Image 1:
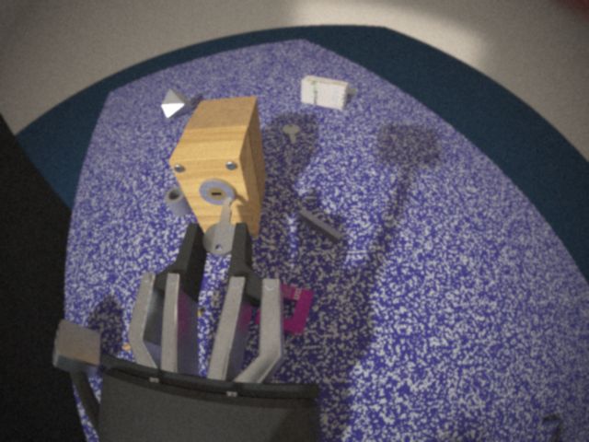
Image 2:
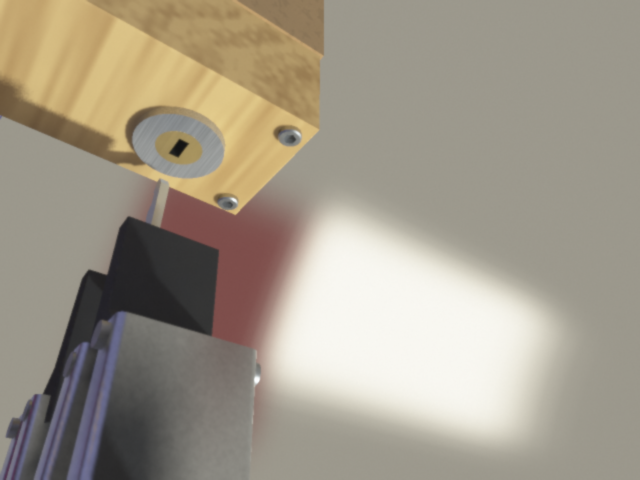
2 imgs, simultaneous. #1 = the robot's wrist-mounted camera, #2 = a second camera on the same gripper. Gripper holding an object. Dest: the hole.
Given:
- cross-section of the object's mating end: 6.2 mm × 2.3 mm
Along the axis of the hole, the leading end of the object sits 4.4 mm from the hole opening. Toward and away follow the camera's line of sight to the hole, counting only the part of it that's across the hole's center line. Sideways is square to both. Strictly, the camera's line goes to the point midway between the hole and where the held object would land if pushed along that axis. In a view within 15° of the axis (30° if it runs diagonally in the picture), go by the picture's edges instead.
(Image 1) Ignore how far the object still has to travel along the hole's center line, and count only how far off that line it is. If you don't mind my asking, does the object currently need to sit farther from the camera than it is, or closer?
farther
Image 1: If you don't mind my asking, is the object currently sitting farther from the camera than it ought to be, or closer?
closer
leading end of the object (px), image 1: (229, 198)
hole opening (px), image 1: (216, 193)
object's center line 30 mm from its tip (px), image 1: (221, 240)
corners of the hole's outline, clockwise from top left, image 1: (211, 192), (221, 192), (222, 195), (212, 195)
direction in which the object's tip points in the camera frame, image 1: [0.01, -0.82, 0.57]
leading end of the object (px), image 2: (162, 181)
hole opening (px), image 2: (178, 148)
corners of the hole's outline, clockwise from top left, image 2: (179, 138), (189, 143), (178, 157), (168, 153)
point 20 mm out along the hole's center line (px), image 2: (166, 207)
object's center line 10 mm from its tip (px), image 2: (155, 210)
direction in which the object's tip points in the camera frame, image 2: [0.01, -0.81, 0.59]
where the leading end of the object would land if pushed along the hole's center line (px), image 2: (165, 169)
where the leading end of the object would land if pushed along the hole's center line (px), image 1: (230, 193)
